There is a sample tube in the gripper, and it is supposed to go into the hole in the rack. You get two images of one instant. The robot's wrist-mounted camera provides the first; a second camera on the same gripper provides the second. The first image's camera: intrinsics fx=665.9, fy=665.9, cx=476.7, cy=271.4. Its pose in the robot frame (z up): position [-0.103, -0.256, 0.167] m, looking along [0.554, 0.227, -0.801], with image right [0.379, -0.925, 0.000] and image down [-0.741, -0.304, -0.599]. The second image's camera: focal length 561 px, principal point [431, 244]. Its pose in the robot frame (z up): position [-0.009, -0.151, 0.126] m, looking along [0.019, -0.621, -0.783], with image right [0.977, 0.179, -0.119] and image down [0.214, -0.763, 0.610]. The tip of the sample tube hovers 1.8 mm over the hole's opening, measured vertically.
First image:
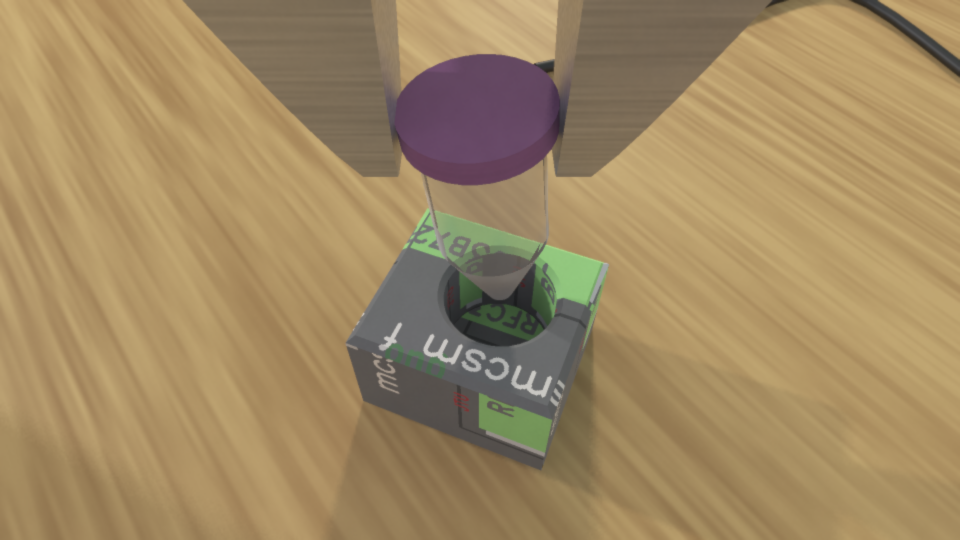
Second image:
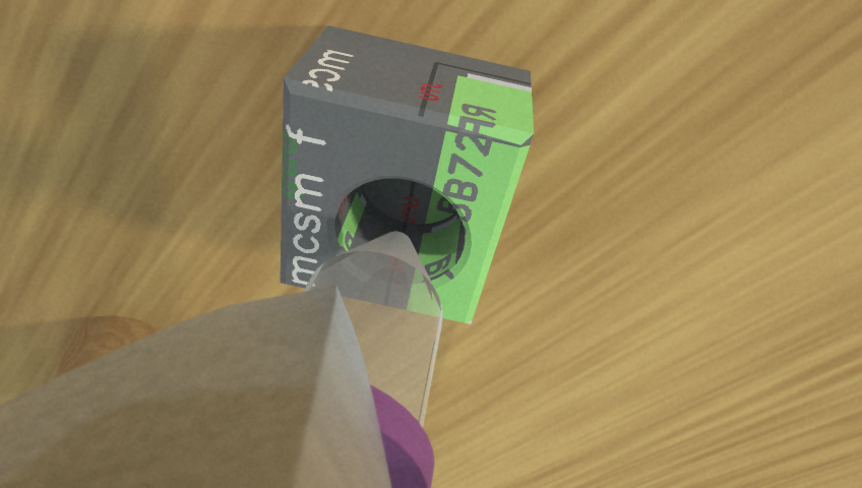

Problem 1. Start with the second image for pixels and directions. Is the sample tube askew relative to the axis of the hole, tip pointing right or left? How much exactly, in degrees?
right, 2 degrees

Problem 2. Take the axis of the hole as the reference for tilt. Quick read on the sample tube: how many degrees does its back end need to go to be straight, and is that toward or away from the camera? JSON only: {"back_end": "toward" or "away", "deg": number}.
{"back_end": "away", "deg": 5}

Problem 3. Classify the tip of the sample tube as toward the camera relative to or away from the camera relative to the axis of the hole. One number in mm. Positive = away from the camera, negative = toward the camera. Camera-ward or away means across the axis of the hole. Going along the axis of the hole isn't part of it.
-0.1
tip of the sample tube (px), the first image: [500, 289]
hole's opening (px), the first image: [500, 294]
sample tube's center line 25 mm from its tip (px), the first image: [491, 222]
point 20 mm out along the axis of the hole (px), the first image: [502, 242]
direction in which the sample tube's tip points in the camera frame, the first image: [0.10, 0.60, 0.80]
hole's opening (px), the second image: [398, 239]
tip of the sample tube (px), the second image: [397, 244]
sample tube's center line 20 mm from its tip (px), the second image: [376, 302]
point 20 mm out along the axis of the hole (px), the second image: [380, 304]
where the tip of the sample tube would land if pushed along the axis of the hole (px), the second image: [398, 238]
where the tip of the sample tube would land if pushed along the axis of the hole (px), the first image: [500, 293]

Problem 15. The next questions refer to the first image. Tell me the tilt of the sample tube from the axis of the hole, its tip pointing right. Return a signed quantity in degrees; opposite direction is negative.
6

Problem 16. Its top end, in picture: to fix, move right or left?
right
